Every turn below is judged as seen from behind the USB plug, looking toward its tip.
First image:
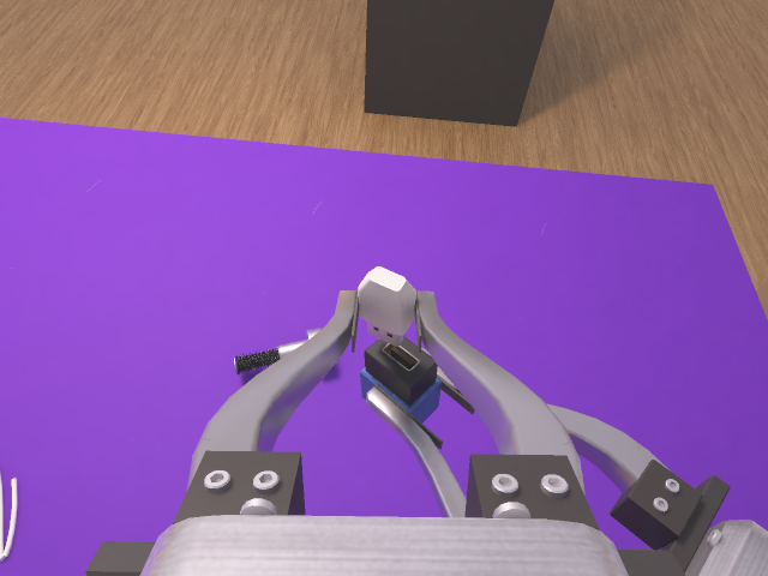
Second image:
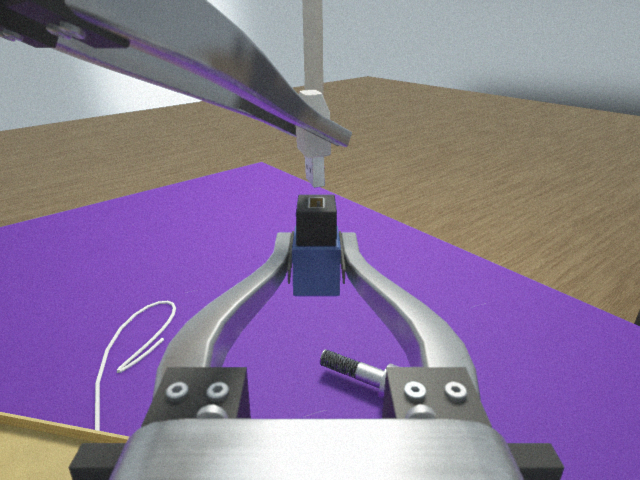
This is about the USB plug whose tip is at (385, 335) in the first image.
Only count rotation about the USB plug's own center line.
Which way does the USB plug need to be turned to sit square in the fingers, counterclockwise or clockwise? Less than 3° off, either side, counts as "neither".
counterclockwise
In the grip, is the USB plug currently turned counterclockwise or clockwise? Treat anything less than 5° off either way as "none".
clockwise
